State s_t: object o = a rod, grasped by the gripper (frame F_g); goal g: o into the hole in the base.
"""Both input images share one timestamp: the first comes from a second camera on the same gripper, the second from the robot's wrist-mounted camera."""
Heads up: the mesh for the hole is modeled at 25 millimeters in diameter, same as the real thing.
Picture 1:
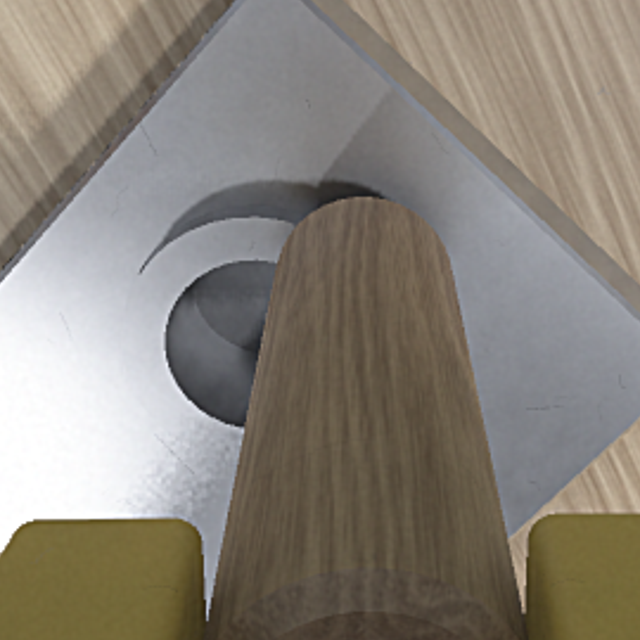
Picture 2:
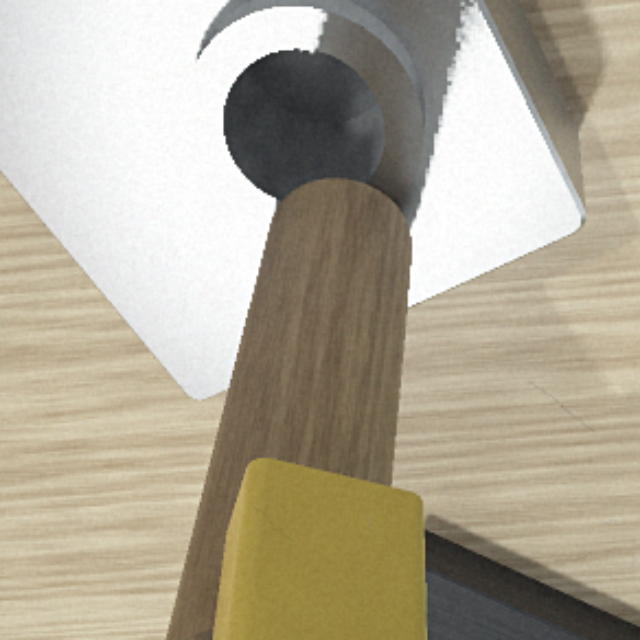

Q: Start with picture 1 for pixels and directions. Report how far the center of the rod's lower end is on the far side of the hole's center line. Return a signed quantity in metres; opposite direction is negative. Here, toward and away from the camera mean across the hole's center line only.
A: -0.0121
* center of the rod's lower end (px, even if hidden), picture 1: [364, 279]
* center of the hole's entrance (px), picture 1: [256, 347]
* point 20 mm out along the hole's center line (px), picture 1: [244, 405]
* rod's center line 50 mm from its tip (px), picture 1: [365, 438]
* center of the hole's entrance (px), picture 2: [303, 131]
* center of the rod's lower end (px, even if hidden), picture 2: [341, 239]
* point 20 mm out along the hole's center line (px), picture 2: [288, 197]
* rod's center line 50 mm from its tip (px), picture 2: [308, 436]
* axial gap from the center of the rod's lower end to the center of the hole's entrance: 0.0017 m
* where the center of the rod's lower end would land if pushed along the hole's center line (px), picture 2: [342, 234]
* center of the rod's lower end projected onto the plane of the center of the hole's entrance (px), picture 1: [364, 275]
